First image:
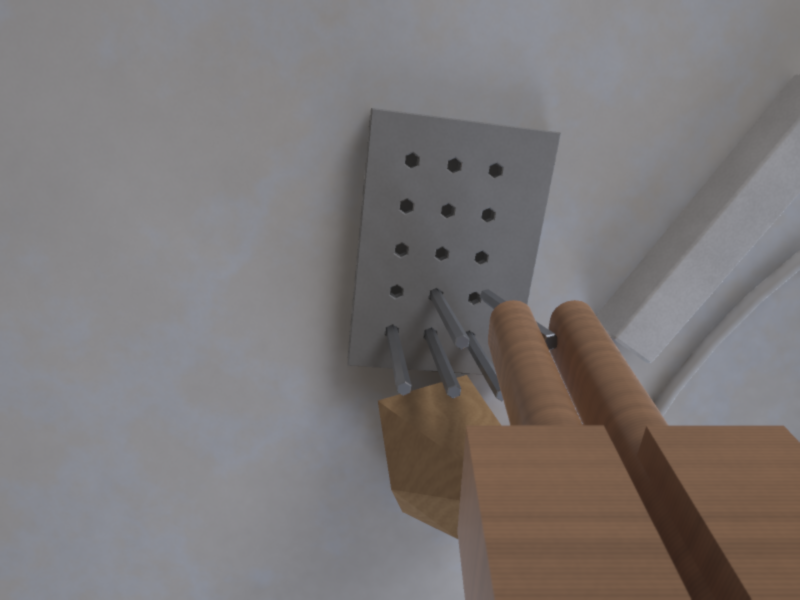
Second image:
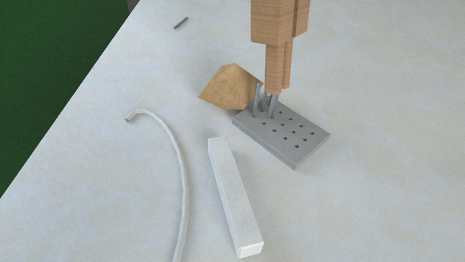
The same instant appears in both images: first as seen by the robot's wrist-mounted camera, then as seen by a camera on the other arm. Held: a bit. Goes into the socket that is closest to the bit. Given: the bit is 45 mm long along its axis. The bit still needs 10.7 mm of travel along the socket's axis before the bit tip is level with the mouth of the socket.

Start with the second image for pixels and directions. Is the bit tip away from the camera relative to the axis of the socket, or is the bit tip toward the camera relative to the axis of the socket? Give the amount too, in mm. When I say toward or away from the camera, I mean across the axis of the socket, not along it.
2.5 mm toward
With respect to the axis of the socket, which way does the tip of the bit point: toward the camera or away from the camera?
Away
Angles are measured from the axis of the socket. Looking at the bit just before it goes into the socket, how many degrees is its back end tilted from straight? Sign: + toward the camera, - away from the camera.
+5°
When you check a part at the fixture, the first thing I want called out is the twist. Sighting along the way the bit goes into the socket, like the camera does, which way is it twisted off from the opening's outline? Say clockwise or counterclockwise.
clockwise
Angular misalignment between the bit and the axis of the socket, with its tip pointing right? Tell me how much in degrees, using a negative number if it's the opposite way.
-1
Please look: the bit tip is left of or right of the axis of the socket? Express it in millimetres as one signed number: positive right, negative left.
3.6
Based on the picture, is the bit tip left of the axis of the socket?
No
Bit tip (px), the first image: [485, 295]
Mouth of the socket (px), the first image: [474, 298]
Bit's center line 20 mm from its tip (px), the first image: [509, 312]
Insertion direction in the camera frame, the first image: [-0.09, -0.29, 0.95]
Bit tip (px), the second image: [268, 117]
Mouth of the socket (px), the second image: [263, 122]
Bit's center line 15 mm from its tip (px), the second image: [271, 106]
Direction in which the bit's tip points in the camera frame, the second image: [-0.07, 0.64, 0.77]
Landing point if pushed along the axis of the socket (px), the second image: [267, 125]
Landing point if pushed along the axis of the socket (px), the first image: [477, 285]
